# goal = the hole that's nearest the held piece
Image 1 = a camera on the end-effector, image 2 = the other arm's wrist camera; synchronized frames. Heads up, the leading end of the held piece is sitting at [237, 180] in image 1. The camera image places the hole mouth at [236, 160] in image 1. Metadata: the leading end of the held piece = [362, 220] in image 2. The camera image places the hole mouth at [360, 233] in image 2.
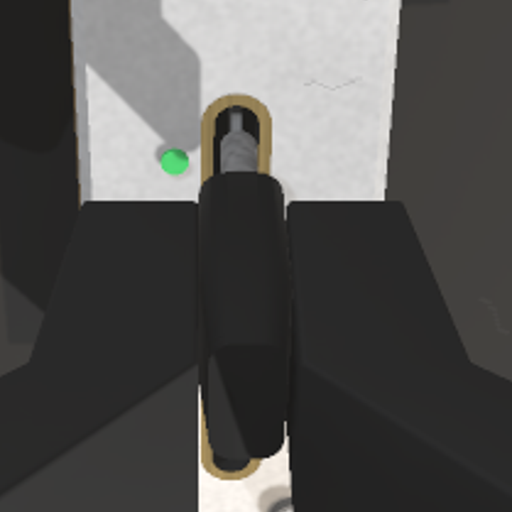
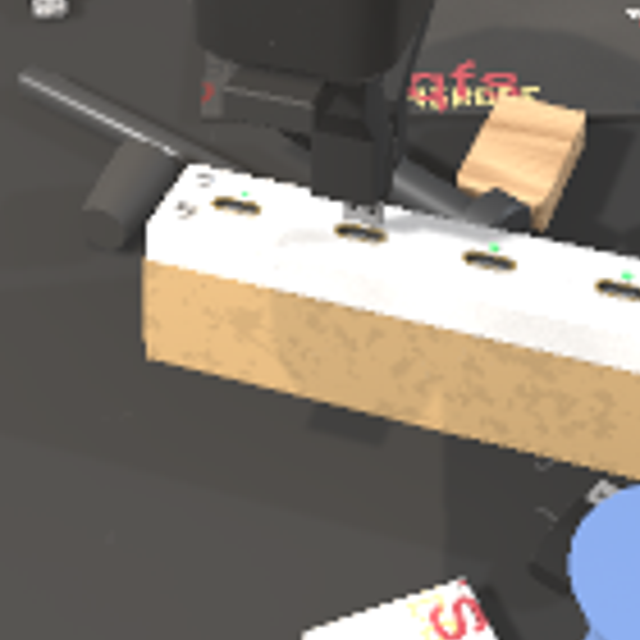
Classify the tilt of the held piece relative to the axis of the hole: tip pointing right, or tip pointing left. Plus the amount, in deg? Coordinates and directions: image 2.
0°
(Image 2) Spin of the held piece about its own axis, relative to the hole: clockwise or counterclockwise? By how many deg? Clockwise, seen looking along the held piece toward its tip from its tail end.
0°
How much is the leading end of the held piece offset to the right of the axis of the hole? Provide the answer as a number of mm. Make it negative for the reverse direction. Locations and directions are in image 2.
0.3
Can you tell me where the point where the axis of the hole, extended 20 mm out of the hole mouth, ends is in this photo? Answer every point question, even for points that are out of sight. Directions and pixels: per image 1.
[242, 328]
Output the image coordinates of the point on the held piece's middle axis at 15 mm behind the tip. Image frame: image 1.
[243, 307]
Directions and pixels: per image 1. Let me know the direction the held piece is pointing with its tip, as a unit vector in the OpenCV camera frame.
[0.00, -0.58, 0.81]
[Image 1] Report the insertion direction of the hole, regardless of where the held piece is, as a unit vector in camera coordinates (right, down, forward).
[0.00, -0.58, 0.81]
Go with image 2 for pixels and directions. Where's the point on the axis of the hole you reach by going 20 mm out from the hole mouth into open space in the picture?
[364, 148]
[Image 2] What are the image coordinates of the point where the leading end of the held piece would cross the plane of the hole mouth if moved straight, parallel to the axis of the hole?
[362, 233]
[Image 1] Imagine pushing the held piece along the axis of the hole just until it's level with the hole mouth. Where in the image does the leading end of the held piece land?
[236, 156]
